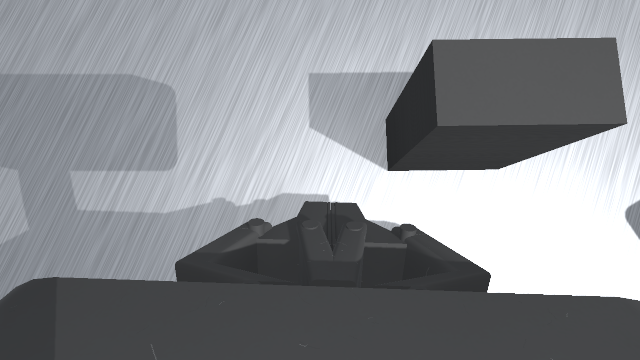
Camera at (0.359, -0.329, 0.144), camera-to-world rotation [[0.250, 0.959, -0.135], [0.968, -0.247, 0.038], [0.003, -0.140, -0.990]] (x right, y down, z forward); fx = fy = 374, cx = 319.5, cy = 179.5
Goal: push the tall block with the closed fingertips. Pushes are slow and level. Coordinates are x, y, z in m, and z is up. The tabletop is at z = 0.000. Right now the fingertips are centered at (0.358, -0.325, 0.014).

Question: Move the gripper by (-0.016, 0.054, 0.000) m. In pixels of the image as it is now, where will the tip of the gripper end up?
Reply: (464, 146)

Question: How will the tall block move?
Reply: It slides along with almost no turn.

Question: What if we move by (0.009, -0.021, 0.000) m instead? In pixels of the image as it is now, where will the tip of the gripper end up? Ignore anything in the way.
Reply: (275, 269)

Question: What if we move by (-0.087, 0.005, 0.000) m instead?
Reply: (283, 1)
